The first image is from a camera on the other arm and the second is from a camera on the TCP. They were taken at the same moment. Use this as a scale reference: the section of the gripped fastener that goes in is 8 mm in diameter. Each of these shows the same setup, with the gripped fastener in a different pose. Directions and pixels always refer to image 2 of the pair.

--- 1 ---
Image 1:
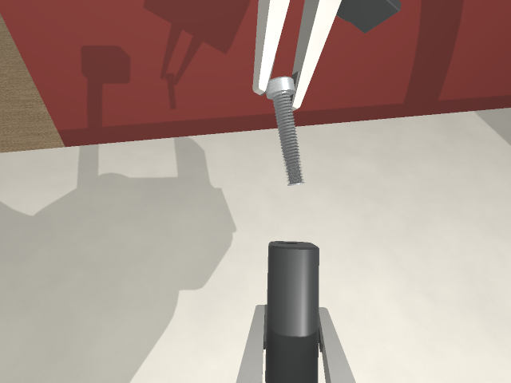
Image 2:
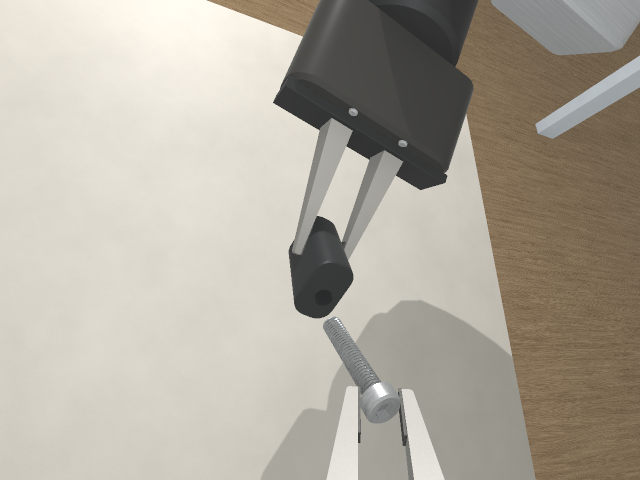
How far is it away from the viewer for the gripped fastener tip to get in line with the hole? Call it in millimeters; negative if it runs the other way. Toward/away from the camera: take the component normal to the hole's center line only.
5
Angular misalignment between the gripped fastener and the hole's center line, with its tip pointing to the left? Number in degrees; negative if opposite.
13
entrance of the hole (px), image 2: (323, 297)
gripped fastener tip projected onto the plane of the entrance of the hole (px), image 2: (323, 288)
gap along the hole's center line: 26 mm

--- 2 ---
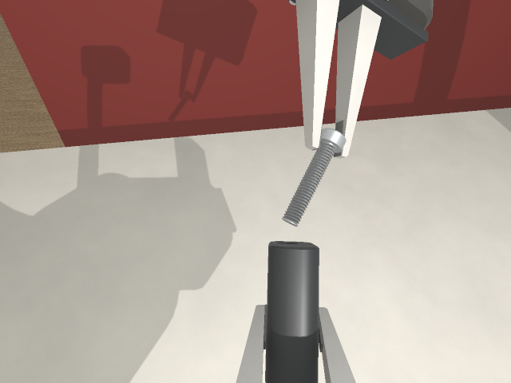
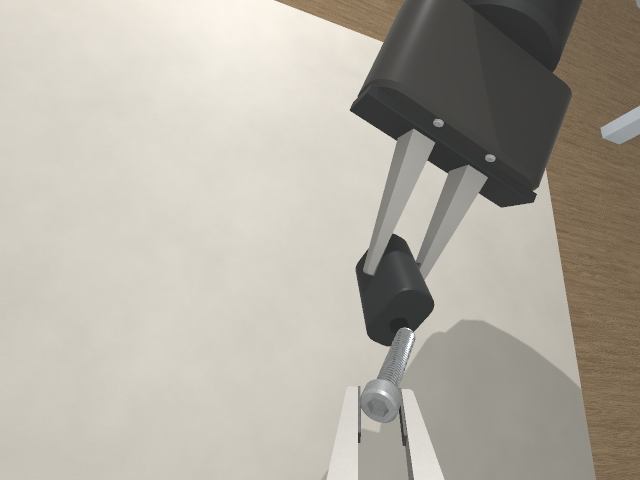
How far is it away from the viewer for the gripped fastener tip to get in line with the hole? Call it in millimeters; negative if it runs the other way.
2
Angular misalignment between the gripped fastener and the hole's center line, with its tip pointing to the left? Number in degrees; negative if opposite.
-20
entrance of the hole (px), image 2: (398, 326)
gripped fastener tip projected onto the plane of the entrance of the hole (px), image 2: (401, 321)
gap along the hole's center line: 9 mm

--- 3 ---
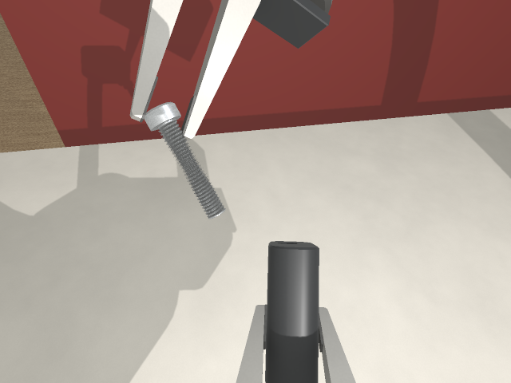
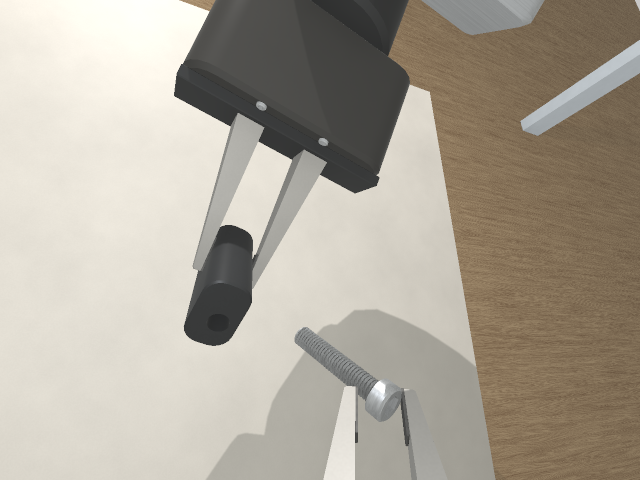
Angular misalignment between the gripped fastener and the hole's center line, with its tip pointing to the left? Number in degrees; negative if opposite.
33
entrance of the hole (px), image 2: (218, 322)
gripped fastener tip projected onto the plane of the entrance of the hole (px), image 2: (298, 316)
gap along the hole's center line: 12 mm
